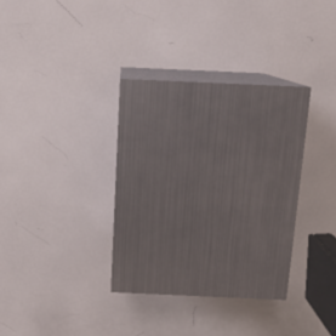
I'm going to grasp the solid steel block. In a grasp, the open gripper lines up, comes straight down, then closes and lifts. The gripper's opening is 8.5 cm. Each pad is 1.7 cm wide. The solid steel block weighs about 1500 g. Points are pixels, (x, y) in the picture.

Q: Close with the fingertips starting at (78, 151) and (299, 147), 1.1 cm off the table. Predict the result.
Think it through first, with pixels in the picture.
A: Way in: clear.
The fingers overlap it by 4.0 cm from their tips.
Width at the pads: 5.7 cm
Once gripped, the pads press on it head-on.
Weight: about 1500 g
Center of mass: (194, 171), 0.5 cm horizontally from the middle of where it's gripped
The pads can hold that.
Answer: It's held firmly, and lifts cleanly.
